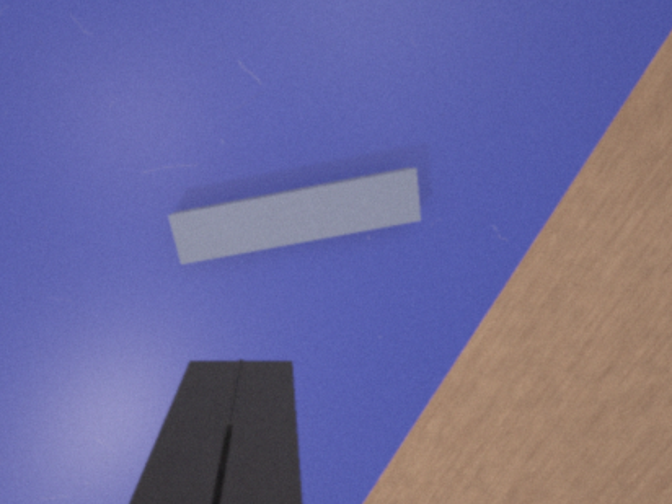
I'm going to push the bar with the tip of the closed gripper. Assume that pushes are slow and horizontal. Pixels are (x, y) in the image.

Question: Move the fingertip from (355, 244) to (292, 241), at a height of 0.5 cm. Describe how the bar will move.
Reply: It slides along with almost no turn.
